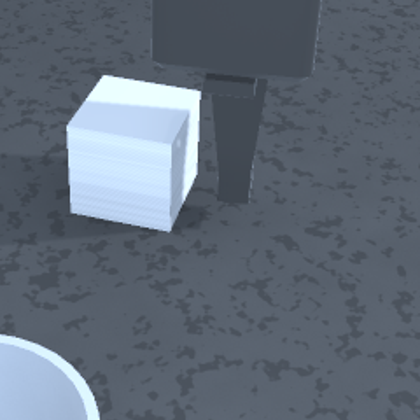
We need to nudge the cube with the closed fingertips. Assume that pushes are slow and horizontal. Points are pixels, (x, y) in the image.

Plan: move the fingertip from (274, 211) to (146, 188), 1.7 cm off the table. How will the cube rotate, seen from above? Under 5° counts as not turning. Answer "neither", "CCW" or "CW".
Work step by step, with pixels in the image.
In the image, it goes mostly left.
The center of mass is at (135, 151). Projected to the push's height, it's at (135, 164).
The push's line passes below the center of mass.
Pushing left, below the center of mass, turns it clockwise.
Answer: CW
